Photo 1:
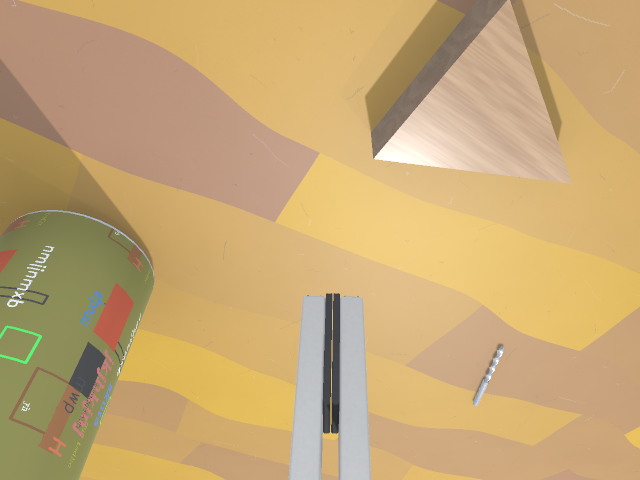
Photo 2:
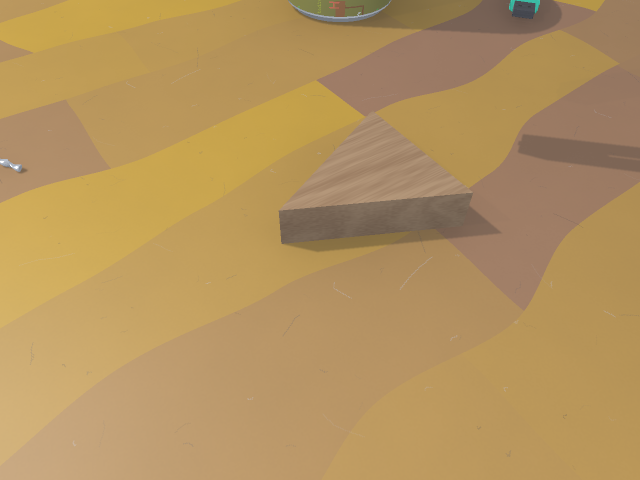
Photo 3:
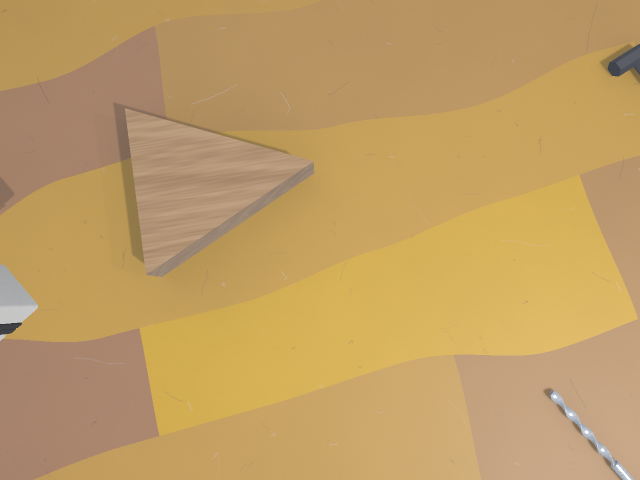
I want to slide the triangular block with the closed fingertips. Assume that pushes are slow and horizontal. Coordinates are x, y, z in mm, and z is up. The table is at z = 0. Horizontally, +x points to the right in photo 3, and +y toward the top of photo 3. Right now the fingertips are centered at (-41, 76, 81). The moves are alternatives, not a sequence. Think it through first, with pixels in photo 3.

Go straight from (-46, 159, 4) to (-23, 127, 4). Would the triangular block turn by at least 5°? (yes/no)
Center of mass: (200, 185)
Path: (131, 79) to (187, 161)
The line of the push goes through the center of mass.
The fingertip meets that side 51° from head-on, so it slides along it, and the force ends up right of the center of mass.
That turns it counterclockwise.
Answer: yes

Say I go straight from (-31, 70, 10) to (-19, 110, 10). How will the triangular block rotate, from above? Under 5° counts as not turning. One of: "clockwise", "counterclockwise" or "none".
Center of mass: (200, 185)
Path: (156, 318) to (193, 205)
The line of the push goes through the center of mass.
The fingertip meets that side 51° from head-on, so it slides along it, and the force ends up left of the center of mass.
That turns it clockwise.
Answer: clockwise

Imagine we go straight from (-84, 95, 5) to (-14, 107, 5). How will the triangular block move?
Center of mass: (200, 185)
Path: (17, 248) to (211, 217)
Looking along the push, its line passes 11 mm right of the center of mass.
Pushing on the right turns it counterclockwise.
Answer: It slides, and turns counterclockwise by about 40° (seen from above).
